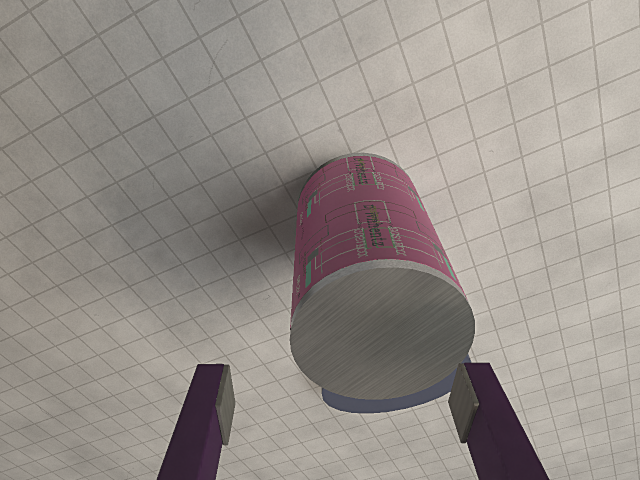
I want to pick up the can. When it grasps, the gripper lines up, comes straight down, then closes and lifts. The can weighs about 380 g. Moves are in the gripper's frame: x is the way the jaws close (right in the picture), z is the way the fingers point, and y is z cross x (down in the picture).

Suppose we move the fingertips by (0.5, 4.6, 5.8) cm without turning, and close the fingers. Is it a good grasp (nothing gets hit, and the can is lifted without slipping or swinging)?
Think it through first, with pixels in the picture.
Open fingertips: (270, 348) and (413, 347)
Their height above the table: 8.3 cm
Way in: a finger hits the can at (429, 380).
Answer: No

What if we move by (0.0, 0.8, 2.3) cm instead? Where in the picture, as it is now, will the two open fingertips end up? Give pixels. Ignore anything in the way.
(244, 346) and (431, 345)

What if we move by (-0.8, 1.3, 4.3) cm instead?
(232, 318) and (399, 318)

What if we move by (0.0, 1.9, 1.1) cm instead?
(242, 393) and (435, 391)

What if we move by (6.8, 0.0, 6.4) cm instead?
(406, 265) and (562, 264)

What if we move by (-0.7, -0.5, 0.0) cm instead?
(208, 373) and (433, 371)

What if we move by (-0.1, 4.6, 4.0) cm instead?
(255, 376) and (409, 376)

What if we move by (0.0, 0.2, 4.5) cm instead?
(250, 296) and (421, 296)
